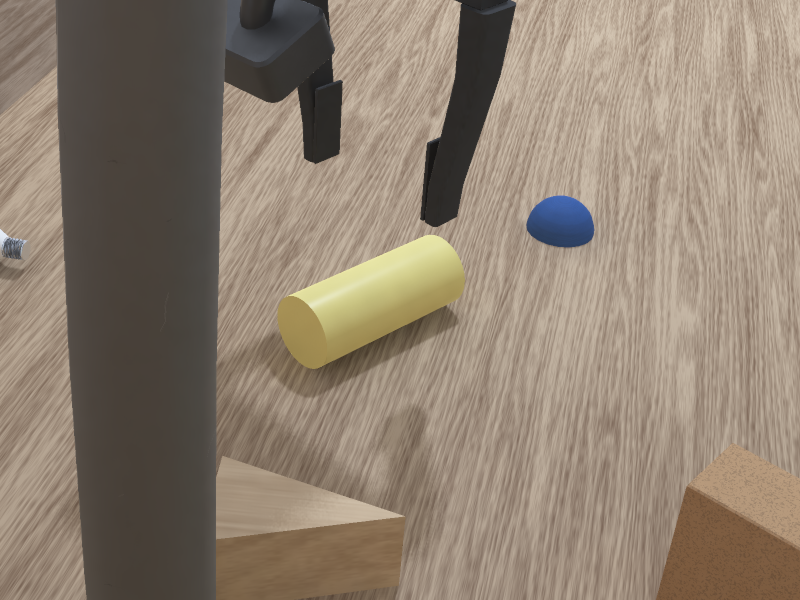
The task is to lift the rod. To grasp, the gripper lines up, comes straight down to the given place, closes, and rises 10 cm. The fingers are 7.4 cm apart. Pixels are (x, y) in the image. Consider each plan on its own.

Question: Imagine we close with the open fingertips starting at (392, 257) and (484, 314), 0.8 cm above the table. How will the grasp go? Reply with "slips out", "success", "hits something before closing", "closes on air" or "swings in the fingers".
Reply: success

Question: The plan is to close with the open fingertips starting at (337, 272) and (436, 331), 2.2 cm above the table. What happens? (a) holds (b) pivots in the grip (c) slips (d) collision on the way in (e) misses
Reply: a

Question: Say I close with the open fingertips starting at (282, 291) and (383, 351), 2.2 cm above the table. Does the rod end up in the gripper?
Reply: Yes.

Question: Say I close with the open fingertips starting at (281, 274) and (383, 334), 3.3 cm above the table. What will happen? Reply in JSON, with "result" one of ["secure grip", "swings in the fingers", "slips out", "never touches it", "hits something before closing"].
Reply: {"result": "slips out"}

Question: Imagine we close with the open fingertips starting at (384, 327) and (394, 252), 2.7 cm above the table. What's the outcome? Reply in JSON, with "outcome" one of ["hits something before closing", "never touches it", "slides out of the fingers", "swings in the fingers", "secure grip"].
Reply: {"outcome": "hits something before closing"}

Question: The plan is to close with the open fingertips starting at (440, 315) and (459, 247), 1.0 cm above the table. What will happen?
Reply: A finger hits the rod on the way in.

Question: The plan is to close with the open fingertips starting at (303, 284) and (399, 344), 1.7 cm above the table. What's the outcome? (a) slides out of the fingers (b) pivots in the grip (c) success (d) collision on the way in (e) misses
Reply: c

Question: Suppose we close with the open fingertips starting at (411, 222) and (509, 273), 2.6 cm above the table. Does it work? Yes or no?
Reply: No

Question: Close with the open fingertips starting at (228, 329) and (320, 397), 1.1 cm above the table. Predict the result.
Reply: The fingers miss it, and close on air.
